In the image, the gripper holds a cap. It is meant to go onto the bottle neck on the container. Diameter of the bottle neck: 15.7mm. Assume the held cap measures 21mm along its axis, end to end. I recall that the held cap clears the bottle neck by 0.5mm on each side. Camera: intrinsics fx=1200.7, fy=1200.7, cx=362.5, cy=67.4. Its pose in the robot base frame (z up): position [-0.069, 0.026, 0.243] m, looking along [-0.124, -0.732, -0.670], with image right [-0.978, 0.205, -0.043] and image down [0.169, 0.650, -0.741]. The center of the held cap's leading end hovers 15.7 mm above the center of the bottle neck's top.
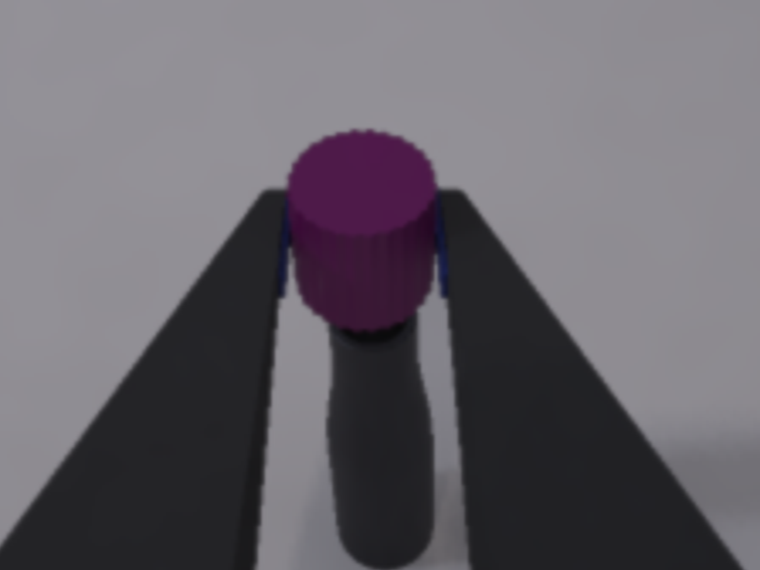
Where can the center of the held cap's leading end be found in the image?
(364, 274)
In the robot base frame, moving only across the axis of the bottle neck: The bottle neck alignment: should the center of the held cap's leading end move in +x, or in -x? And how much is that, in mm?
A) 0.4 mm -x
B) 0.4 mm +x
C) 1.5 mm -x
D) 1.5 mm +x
C
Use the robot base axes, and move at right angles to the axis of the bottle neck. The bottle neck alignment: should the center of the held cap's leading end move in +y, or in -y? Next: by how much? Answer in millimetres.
3.8 mm -y
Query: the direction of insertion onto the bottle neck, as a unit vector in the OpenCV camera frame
[0.04, 0.74, 0.67]
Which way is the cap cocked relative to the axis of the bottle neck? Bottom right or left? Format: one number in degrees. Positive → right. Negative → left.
-1
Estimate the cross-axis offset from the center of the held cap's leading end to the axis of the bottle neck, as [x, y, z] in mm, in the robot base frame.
[-1.5, -3.8, 0.0]
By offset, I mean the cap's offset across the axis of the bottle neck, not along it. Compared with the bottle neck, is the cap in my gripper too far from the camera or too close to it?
It's too close to the camera.
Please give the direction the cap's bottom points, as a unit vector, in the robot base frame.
[0.03, 0.04, -1.00]
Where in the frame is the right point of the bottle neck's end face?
(417, 310)
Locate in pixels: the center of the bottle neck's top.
(372, 313)
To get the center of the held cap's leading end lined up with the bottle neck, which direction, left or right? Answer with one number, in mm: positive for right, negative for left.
+0.9
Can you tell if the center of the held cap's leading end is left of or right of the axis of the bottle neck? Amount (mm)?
0.9 mm left
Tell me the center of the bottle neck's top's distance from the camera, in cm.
21.0 cm
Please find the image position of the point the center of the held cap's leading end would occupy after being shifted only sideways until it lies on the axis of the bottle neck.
(368, 254)
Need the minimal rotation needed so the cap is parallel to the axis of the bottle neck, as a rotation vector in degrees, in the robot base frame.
[-2, 2, 0]
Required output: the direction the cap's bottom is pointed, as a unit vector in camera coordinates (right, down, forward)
[0.02, 0.77, 0.64]
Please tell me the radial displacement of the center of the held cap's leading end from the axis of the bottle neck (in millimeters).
4.1
